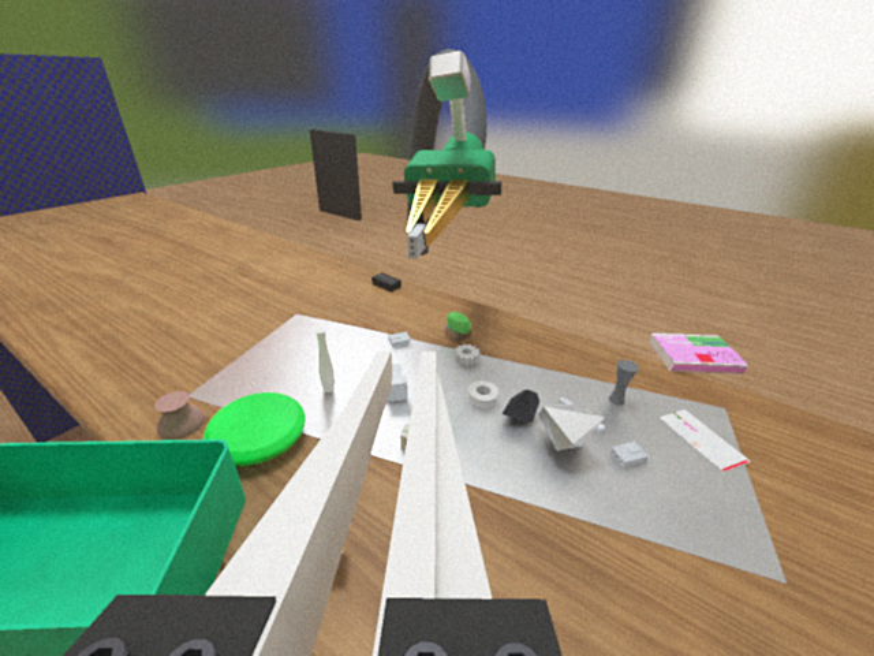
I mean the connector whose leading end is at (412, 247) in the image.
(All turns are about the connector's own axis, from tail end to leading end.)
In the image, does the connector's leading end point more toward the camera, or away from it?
Toward
